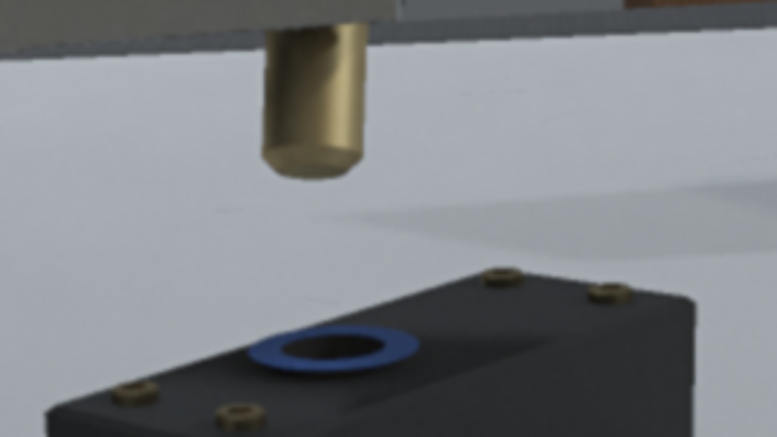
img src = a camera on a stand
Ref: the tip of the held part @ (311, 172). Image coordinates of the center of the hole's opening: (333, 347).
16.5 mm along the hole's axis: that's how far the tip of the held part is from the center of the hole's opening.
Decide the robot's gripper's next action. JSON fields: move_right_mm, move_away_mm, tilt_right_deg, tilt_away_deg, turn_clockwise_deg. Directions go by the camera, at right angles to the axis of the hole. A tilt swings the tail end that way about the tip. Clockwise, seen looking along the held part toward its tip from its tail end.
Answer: {"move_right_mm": 1.4, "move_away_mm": 5.7, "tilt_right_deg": -4, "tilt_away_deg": -24, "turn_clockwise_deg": 0}
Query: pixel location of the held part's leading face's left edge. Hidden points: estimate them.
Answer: (275, 171)
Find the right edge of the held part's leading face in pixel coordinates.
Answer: (347, 172)
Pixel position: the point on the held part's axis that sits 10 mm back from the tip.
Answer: (315, 53)
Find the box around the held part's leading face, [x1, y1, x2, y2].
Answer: [276, 163, 347, 180]
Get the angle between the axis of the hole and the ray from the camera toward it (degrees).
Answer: 75 deg
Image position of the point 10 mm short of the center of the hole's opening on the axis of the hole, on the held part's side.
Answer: (329, 234)
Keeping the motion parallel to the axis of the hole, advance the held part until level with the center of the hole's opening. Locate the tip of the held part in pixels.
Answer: (317, 365)
